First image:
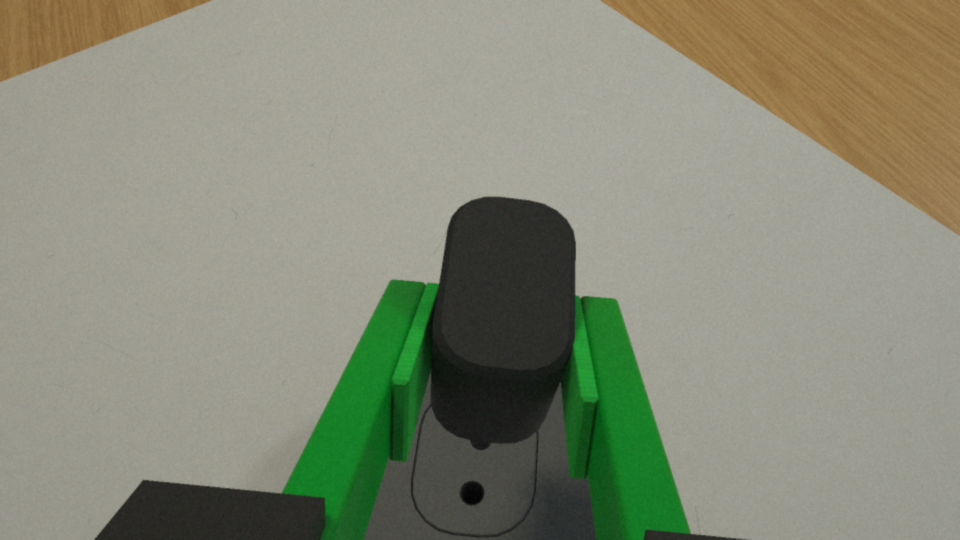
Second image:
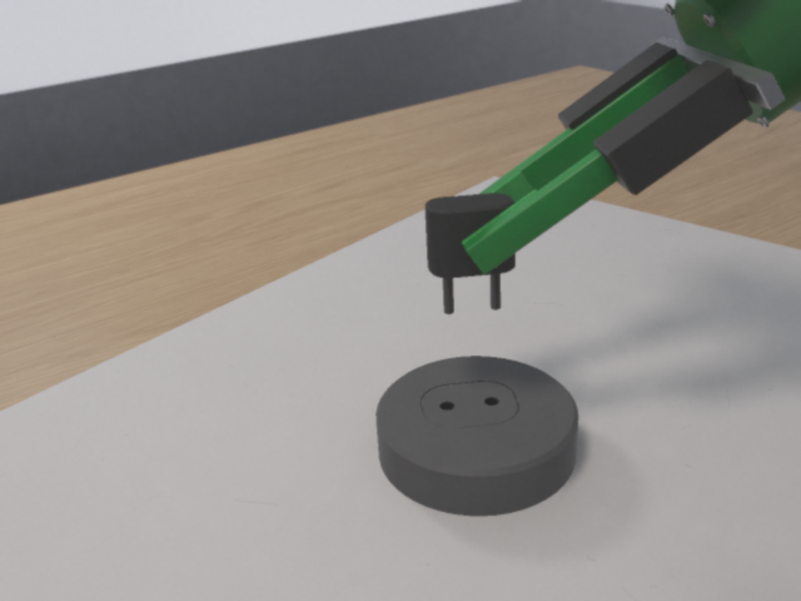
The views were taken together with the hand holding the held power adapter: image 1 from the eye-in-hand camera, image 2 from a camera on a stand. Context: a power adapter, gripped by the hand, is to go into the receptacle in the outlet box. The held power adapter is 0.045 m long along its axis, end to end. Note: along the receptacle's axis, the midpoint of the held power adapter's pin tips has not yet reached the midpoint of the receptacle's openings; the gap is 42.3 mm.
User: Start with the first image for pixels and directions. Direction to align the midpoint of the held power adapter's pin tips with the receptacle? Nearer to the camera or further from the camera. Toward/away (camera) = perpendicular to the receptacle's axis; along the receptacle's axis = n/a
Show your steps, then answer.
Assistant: The first image: tip at [484, 397], receptacle at [475, 457]
The second image: tip at [472, 310], receptacle at [469, 403]
Let g be the gap along the axis, d the offset away from the first image's camera, and s the offset to the right in the first image
s ≈ 3.3 mm
In the first image it looks 11.8 mm out along the axis: 0.35 g + 0.94 d - 0.02 s = 11.8
In the second image it looks 37.0 mm out along the axis: 0.82 g - 0.2 d + 0.54 s = 37.0
Solving: g = 42.2 mm, d = -3.1 mm
=> Further
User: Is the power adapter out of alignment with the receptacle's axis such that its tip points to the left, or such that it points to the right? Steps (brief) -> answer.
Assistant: Tip at [484, 397]
30 mm back along its center line: [499, 325]
If it were straight, that would be at [479, 322]
The difference has a component of 19.0 px to the right
At about 5.74 px/mm, that's 19.0 / 5.74 = 3.3 mm
Its tail end leans asin(3.3 / 30) = 6° that way, so its tip points to the left
=> Left
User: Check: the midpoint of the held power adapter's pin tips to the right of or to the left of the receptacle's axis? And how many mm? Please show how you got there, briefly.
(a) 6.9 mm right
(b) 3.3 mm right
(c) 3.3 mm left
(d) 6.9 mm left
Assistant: Tip at [484, 397], receptacle at [475, 457]
Gap along the axis ≈ 42.3 mm
Pushed straight in, it lands at [489, 467]
Its miss has a component of 12.4 px to the right
Scale that way ≈ 3.8 px/mm
Offset = 12.4 / 3.8 = 3.3 mm
=> b
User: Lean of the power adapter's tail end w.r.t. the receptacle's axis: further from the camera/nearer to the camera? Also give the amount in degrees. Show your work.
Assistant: Tip at [484, 397]
30 mm back along its center line: [499, 325]
If it were straight, that would be at [479, 322]
The difference has a component of 3.9 px nearer to the camera
At about 4.92 px/mm, that's 3.9 / 4.92 = 0.8 mm
Its tail end leans asin(0.8 / 30) = 2° that way, so its tip points further from the camera
=> 2° nearer
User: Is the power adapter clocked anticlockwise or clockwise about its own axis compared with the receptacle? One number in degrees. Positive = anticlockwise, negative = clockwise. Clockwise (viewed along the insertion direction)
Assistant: 1
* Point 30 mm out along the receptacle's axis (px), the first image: [470, 409]
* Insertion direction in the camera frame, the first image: [0.03, 0.59, 0.81]
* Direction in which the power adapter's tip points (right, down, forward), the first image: [-0.08, 0.57, 0.82]
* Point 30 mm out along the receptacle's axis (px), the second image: [468, 342]
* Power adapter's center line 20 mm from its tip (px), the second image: [471, 263]
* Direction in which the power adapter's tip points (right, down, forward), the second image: [0.06, 0.93, 0.37]
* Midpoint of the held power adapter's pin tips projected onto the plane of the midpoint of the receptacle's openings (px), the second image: [473, 397]
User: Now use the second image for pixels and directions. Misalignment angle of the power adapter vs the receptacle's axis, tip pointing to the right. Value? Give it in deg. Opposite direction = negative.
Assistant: 1
